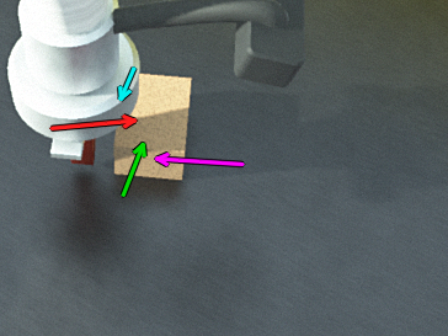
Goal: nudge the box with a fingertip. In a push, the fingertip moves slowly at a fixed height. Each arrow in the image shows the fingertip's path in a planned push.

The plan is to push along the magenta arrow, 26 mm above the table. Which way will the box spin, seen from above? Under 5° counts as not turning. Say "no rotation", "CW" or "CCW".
CW
